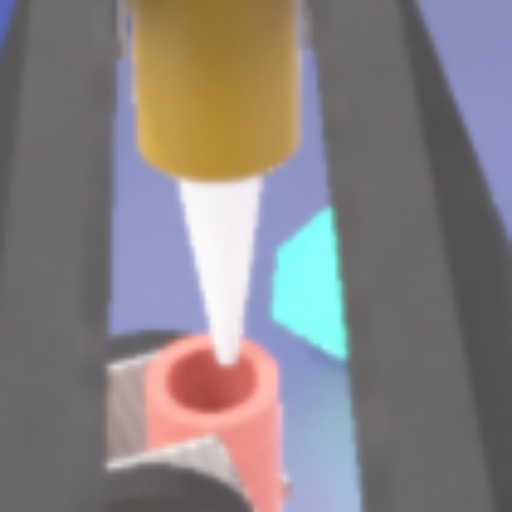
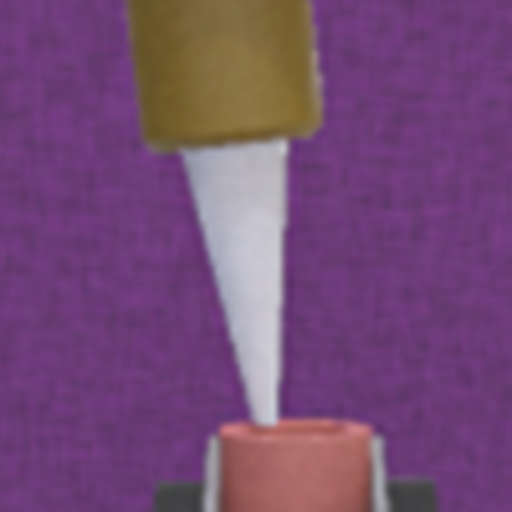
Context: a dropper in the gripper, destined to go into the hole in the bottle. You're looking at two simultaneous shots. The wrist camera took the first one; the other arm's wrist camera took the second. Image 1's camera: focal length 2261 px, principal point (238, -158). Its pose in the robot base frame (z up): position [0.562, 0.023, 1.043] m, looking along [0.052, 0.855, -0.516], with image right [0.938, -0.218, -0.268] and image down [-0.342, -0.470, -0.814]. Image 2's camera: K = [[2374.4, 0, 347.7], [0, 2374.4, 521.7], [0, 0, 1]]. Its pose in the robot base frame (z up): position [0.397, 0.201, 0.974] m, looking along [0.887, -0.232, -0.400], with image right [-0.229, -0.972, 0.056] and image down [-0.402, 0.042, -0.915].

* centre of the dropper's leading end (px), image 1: (227, 359)
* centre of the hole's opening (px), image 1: (211, 379)
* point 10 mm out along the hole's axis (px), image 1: (207, 285)
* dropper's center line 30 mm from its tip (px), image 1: (215, 42)
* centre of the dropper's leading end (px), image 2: (266, 424)
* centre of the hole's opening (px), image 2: (295, 429)
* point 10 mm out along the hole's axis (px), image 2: (294, 292)
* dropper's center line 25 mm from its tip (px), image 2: (226, 80)
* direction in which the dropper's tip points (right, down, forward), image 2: [0.11, 0.98, 0.17]
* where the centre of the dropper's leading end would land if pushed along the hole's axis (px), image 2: (266, 427)
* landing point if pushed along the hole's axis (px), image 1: (227, 361)
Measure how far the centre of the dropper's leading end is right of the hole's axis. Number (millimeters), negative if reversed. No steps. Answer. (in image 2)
-2.1
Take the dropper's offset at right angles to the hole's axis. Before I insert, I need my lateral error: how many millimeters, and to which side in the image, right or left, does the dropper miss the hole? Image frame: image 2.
2.1 mm, left
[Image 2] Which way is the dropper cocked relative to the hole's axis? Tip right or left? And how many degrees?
right, 6.0°
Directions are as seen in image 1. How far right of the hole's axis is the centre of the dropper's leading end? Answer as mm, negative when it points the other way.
1.4
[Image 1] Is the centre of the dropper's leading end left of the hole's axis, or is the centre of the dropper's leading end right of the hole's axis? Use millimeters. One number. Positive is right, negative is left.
1.4
